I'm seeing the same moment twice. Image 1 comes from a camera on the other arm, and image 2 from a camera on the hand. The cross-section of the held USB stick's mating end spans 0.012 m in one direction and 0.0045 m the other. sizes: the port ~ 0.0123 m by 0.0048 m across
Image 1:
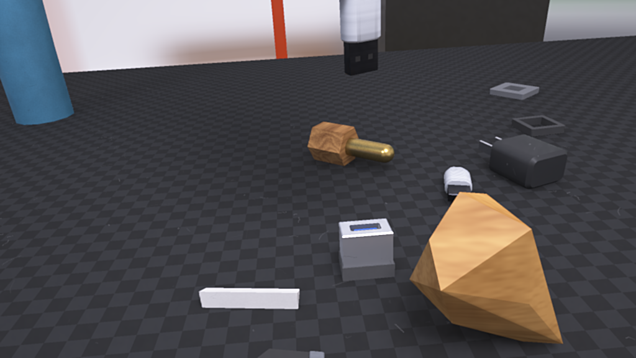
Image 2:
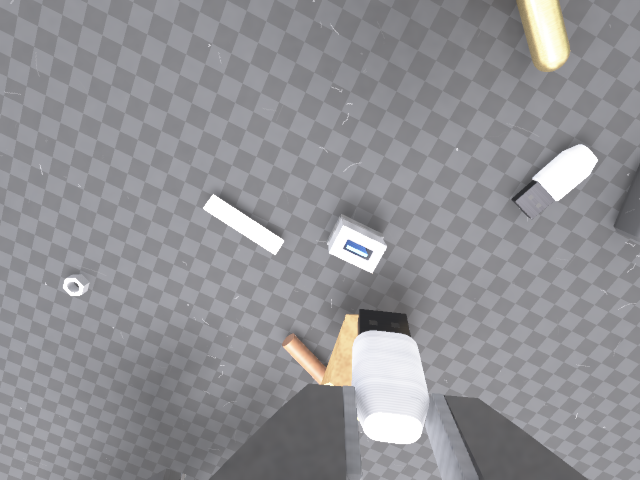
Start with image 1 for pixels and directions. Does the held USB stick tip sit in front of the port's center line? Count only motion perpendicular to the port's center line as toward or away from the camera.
no
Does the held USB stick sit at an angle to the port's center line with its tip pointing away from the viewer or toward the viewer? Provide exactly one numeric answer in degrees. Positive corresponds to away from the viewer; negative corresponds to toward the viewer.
9
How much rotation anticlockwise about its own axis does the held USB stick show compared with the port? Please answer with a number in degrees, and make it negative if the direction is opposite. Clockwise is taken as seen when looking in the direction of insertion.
22
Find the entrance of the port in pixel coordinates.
[365, 227]
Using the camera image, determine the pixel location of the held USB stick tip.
[361, 71]
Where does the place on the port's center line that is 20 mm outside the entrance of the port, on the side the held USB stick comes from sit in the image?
[364, 182]
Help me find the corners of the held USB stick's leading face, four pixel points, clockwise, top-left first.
[344, 73], [371, 67], [378, 70], [350, 76]
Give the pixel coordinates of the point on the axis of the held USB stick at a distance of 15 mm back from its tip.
[360, 30]
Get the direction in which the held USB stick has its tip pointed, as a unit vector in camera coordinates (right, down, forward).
[0.07, 0.86, 0.50]
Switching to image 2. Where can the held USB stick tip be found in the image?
[381, 318]
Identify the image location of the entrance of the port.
[358, 250]
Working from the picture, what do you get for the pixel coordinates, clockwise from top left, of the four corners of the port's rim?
[347, 238], [373, 251], [368, 260], [342, 248]
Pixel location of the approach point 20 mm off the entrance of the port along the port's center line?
[362, 265]
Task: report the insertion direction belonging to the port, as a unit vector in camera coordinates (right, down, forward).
[0.01, -0.26, 0.97]
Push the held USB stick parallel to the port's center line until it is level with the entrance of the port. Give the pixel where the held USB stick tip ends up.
[359, 247]
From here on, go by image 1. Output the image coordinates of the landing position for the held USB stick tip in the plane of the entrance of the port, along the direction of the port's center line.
[364, 225]
